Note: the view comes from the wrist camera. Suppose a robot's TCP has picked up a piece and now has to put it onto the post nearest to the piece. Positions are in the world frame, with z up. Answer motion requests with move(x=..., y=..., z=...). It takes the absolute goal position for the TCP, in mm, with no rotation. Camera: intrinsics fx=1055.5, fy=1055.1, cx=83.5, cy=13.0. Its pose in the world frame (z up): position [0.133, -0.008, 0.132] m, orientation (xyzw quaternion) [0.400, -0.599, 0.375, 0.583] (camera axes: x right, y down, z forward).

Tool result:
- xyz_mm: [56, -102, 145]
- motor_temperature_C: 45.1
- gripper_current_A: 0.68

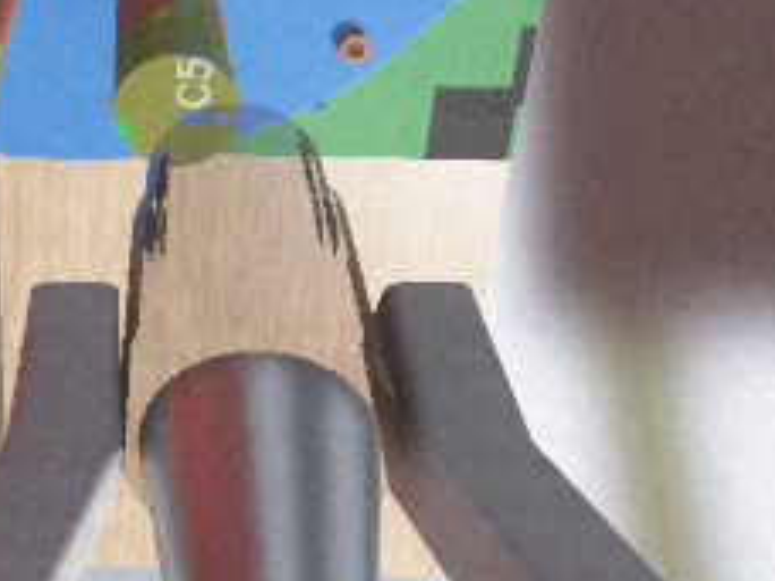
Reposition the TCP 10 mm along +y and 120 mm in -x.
move(x=-64, y=-92, z=145)

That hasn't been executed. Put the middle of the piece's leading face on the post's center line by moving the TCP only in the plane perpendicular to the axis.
move(x=56, y=-102, z=138)
